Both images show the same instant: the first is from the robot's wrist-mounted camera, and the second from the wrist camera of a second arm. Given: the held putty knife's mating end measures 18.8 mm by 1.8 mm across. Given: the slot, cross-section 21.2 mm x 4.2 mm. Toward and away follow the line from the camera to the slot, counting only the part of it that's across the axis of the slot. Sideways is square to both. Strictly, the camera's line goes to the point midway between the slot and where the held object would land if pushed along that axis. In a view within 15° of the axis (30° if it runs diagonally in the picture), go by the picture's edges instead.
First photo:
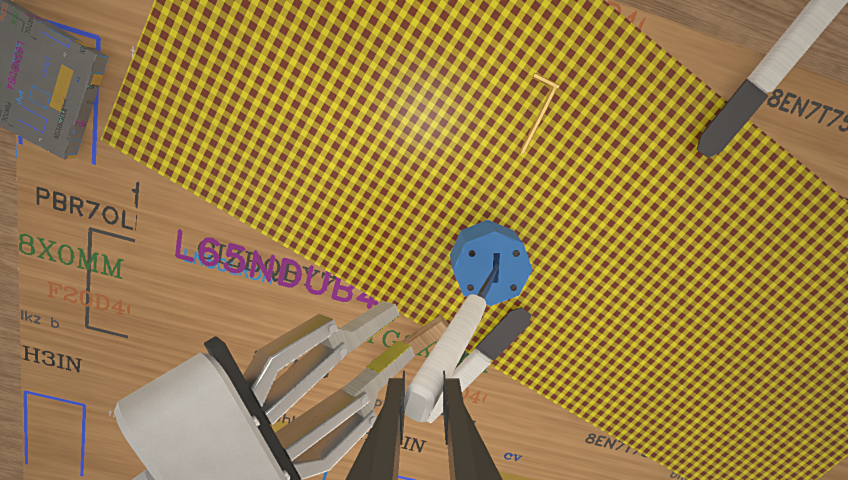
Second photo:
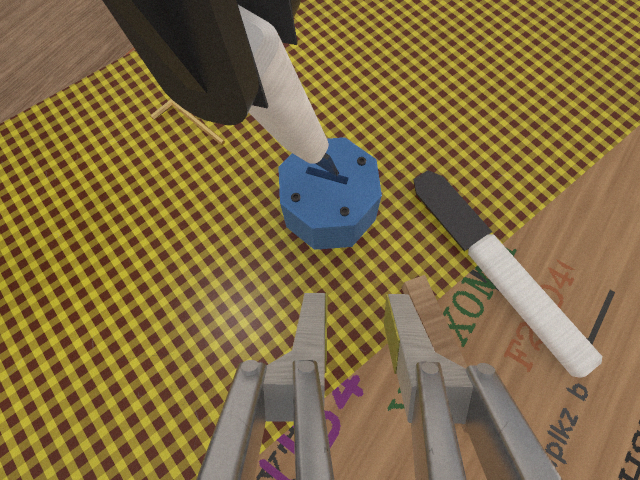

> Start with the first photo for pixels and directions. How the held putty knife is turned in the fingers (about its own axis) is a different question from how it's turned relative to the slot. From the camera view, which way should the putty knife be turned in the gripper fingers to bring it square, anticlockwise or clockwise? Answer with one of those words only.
anticlockwise
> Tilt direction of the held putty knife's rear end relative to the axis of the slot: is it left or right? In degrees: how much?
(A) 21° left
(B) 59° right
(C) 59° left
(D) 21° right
A
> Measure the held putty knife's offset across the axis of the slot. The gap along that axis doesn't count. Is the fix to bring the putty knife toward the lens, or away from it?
Away from the lens, 2.2 mm.
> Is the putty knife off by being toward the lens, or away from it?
Toward the lens, 2.2 mm.
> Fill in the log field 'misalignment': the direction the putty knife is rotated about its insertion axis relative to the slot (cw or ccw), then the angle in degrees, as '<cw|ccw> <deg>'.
cw 15
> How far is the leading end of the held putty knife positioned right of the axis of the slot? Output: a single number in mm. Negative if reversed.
-1.4
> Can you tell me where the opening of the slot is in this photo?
[495, 268]
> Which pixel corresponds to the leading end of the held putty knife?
[495, 272]
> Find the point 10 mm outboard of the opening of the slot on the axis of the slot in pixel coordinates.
[498, 274]
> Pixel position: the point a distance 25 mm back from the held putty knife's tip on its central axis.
[485, 288]
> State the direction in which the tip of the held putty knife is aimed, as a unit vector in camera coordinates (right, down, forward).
[0.38, -0.30, 0.87]
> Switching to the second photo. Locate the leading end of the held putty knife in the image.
[322, 167]
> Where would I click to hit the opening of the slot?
[327, 175]
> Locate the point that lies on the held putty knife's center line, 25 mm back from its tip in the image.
[315, 156]
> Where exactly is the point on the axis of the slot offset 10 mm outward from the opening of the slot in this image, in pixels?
[326, 164]
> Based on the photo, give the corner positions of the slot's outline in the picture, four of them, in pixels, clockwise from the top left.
[307, 166], [348, 177], [346, 184], [305, 173]
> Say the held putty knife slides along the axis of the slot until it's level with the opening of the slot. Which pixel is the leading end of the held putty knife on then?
[322, 178]
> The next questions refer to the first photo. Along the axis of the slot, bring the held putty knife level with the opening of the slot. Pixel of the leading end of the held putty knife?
[492, 266]
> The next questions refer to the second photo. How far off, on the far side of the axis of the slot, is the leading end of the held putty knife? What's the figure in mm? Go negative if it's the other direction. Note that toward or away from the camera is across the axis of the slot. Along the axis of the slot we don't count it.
-1.6
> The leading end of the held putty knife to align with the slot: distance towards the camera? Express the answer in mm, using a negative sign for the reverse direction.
-1.6
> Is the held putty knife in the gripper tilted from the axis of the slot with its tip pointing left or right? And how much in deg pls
6° right
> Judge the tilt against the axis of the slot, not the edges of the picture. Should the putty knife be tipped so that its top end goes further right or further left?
right
